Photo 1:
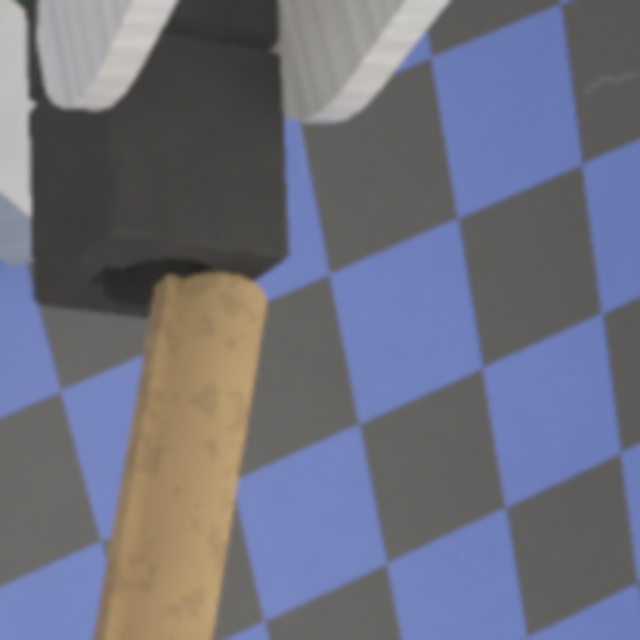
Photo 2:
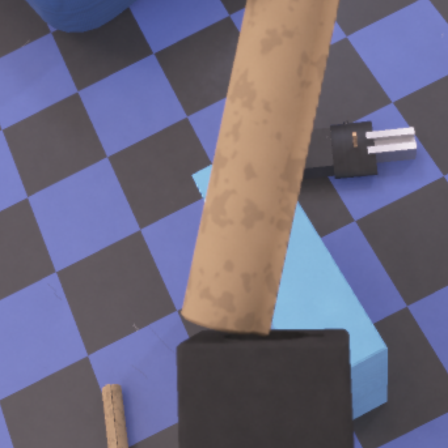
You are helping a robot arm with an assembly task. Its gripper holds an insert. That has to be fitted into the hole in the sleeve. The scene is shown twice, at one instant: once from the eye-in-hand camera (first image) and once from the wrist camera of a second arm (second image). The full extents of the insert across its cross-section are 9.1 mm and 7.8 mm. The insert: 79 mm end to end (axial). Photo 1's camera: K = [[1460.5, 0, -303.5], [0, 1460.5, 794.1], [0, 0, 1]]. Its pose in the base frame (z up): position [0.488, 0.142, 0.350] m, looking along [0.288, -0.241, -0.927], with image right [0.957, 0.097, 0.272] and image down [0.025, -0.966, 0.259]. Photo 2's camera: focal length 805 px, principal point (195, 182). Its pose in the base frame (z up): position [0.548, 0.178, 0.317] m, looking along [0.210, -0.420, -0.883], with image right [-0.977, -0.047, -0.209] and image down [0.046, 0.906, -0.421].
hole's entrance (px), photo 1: (157, 282)
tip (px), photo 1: (217, 297)
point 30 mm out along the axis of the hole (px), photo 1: (169, 636)
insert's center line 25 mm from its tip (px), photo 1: (169, 575)
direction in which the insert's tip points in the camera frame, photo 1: [0.22, -0.95, 0.20]
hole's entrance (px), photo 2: (267, 335)
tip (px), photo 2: (218, 323)
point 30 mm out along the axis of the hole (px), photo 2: (256, 46)
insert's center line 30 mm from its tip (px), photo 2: (279, 33)
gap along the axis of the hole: 1.4 mm
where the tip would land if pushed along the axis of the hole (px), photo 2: (219, 337)
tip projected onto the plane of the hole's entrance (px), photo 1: (216, 281)
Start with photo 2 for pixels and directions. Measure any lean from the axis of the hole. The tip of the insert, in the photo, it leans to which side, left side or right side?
left
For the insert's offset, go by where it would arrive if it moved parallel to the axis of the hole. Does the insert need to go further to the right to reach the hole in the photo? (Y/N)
Y
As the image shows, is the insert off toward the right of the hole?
No
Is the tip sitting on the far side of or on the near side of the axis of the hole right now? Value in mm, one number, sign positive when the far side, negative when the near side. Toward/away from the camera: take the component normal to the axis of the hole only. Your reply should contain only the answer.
-0.8
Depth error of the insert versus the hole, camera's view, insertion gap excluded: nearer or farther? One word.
nearer
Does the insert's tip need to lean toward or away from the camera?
It needs to lean toward the camera.
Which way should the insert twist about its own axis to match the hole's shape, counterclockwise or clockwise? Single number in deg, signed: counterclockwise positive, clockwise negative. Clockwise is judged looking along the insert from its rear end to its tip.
-1
